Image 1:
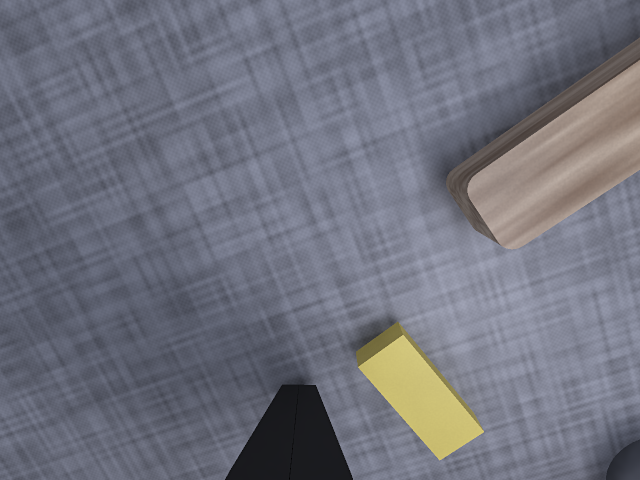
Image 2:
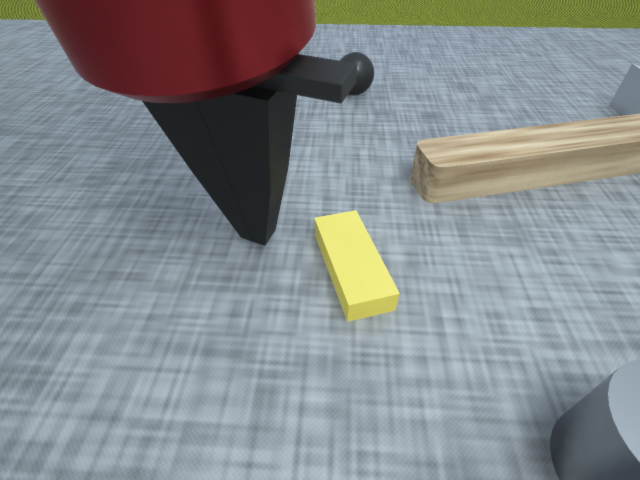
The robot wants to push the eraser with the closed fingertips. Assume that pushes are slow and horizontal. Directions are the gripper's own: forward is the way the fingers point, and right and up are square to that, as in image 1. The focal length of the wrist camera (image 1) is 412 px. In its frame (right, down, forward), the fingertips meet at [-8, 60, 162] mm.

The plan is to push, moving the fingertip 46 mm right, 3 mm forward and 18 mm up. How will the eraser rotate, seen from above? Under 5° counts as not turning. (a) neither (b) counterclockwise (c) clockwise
c

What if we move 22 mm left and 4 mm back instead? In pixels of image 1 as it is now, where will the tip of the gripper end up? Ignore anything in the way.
[241, 399]
